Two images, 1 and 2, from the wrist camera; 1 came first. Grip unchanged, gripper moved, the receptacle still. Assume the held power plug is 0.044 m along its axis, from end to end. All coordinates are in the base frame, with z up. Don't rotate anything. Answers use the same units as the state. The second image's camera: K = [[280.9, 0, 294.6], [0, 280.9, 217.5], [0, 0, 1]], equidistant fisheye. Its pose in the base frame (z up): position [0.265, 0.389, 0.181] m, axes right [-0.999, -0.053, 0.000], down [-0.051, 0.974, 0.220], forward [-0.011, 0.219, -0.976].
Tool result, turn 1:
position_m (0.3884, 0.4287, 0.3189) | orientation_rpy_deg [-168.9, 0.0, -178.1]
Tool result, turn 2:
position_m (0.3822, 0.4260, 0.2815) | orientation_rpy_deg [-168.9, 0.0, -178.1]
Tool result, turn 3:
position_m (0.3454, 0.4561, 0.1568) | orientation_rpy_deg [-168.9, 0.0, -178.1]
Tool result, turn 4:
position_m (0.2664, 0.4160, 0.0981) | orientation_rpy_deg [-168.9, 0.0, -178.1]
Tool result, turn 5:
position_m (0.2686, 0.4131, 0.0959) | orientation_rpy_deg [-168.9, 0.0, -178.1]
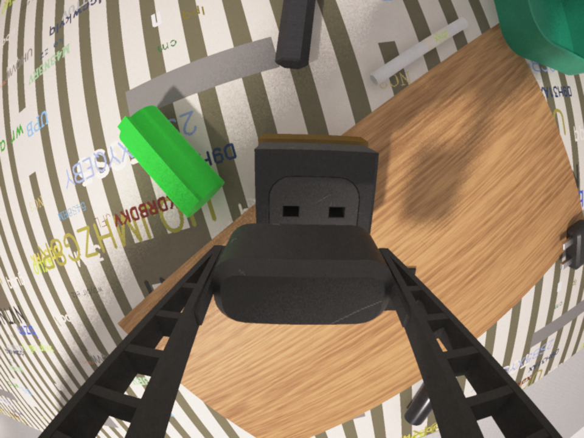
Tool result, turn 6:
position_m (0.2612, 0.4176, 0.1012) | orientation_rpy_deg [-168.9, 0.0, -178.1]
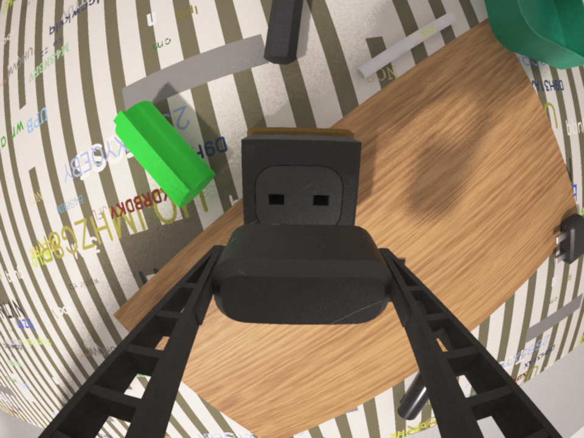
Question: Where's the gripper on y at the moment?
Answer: 0.4176 m

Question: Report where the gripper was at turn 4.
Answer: (0.2664, 0.4160, 0.0981)

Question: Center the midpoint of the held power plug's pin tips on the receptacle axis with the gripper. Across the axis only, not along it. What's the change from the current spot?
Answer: (0.0003, -0.0005, 0.0001)

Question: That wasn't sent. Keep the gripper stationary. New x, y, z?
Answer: (0.2612, 0.4176, 0.1012)
